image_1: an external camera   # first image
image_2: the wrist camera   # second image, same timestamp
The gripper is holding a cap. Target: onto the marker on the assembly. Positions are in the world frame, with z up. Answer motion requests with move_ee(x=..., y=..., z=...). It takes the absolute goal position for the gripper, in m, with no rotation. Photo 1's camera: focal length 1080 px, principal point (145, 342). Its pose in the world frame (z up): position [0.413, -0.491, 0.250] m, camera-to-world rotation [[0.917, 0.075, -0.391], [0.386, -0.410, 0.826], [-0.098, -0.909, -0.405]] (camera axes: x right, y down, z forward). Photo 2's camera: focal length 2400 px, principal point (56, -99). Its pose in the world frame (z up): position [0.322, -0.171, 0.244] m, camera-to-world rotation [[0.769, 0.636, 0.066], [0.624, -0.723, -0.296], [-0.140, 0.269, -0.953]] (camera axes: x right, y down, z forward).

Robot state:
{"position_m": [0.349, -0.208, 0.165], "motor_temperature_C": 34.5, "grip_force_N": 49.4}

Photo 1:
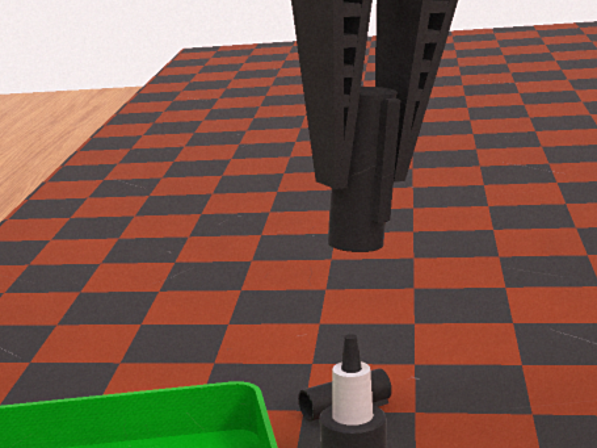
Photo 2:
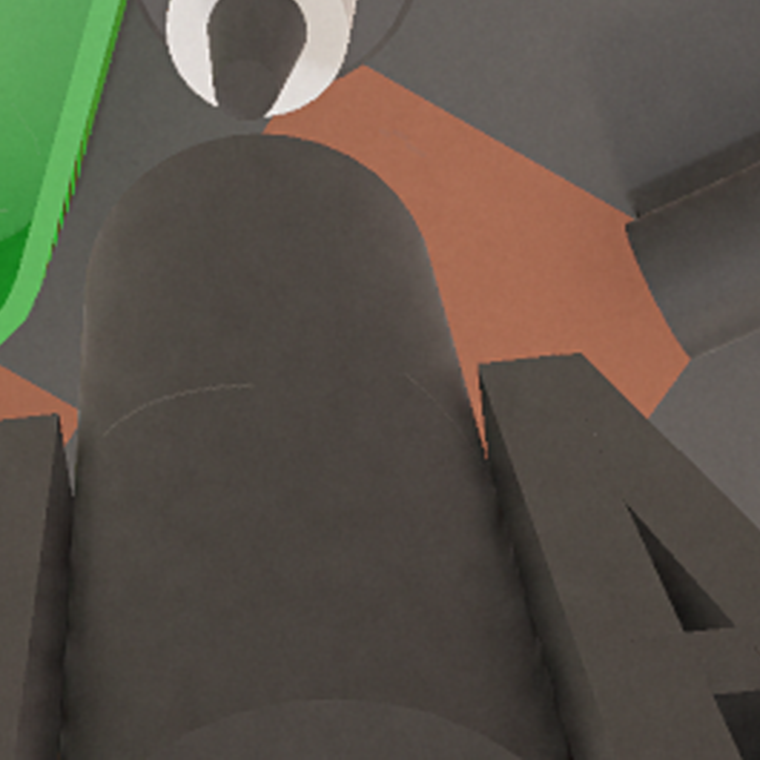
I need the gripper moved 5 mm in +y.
move_ee(x=0.349, y=-0.203, z=0.165)
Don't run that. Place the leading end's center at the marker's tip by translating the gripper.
move_ee(x=0.348, y=-0.210, z=0.138)
